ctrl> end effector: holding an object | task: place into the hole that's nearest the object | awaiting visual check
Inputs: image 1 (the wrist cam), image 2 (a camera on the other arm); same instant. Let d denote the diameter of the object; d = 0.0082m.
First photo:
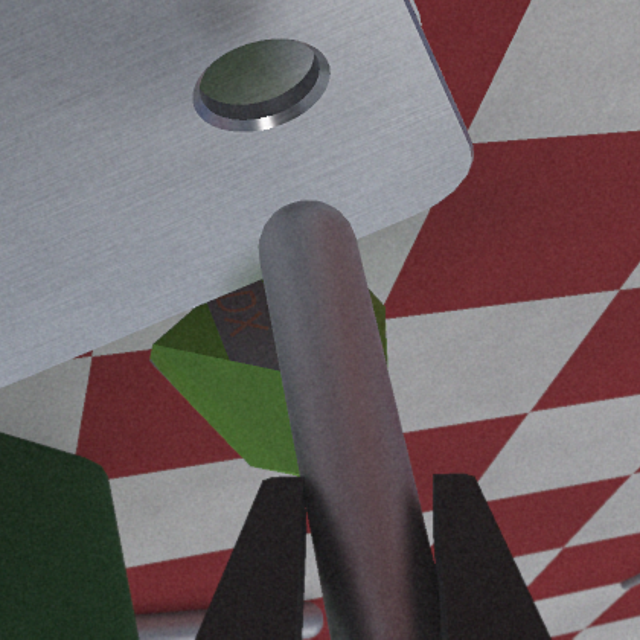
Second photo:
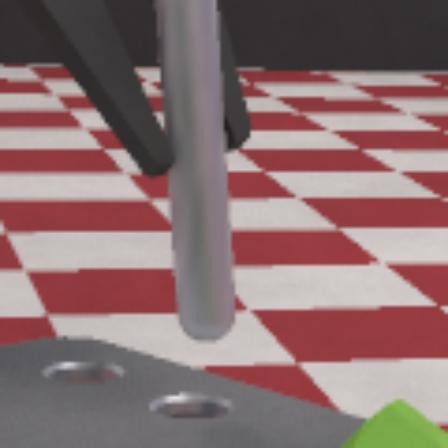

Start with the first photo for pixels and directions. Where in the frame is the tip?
(299, 210)
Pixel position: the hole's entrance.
(262, 87)
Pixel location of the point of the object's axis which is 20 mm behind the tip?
(344, 422)
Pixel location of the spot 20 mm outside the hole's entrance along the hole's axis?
(322, 280)
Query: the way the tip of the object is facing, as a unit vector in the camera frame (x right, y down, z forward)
[-0.20, -0.80, 0.56]
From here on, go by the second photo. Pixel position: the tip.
(208, 340)
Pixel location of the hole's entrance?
(192, 406)
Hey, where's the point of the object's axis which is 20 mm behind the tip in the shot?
(199, 202)
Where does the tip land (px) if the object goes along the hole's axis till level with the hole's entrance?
(206, 413)
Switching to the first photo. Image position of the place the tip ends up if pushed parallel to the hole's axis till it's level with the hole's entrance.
(269, 113)
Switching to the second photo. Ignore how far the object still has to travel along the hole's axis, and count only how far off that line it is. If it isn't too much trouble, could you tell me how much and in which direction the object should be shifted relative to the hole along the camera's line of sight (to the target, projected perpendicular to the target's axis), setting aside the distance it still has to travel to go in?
3 mm away from the camera
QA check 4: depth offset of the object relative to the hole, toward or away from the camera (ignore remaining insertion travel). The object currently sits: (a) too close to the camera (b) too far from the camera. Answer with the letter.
a
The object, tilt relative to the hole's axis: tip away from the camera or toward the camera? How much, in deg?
0.4° away
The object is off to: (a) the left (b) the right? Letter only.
b
